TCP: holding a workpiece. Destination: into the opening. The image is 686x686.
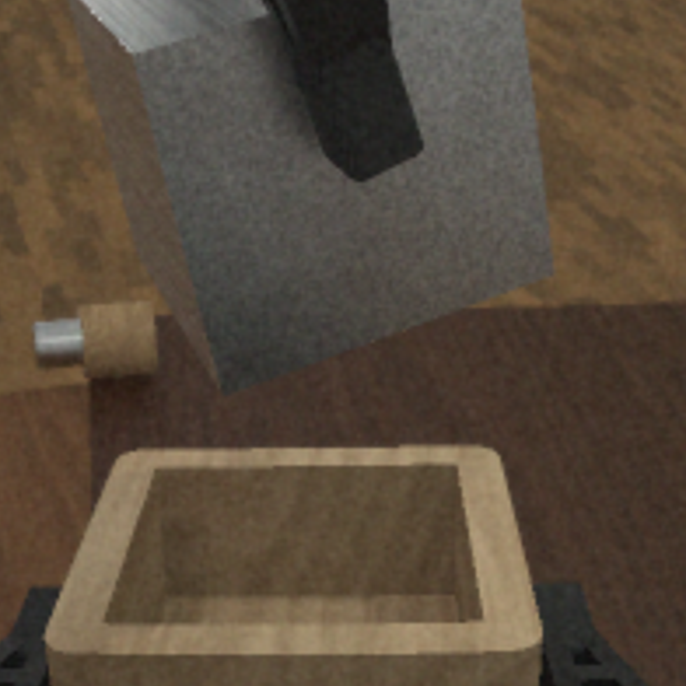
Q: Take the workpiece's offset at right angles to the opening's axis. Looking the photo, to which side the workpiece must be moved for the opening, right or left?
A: Left
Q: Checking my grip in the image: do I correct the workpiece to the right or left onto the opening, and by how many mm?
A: Left, 4.7 mm
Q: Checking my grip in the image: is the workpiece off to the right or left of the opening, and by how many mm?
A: Right, 4.7 mm
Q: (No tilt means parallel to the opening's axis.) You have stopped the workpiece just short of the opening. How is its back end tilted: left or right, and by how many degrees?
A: Left, 10°
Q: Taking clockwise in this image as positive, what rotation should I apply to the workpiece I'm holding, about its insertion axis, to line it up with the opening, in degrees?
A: +21°
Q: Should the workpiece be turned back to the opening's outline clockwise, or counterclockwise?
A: clockwise
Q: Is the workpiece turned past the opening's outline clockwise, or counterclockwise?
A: counterclockwise
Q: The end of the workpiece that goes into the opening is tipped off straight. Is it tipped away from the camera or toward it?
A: away
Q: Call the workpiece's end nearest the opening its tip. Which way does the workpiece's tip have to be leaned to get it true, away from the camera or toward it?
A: Toward
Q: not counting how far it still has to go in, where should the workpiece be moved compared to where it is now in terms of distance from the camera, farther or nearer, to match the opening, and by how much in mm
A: nearer, 4.4 mm
